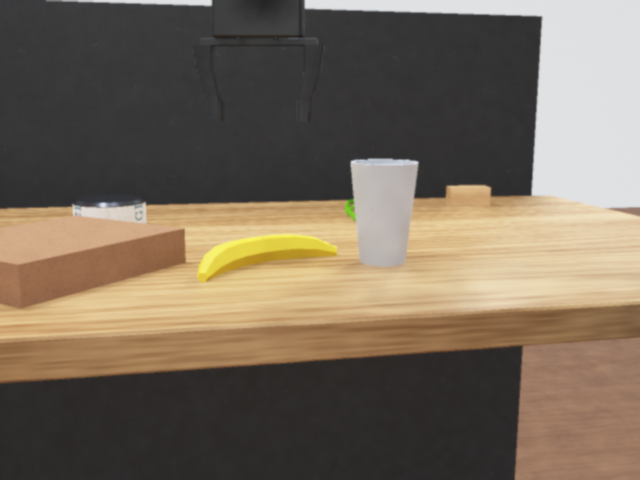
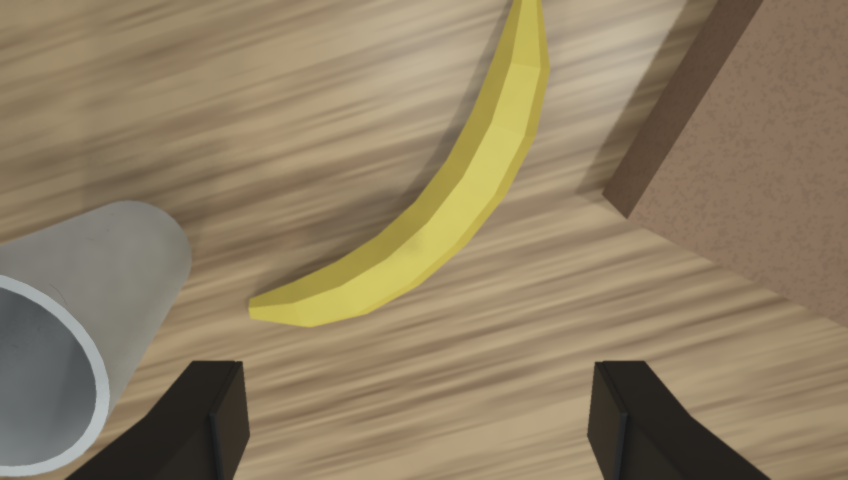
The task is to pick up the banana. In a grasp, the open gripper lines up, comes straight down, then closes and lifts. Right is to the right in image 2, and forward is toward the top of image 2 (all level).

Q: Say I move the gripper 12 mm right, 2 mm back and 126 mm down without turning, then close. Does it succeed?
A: Yes
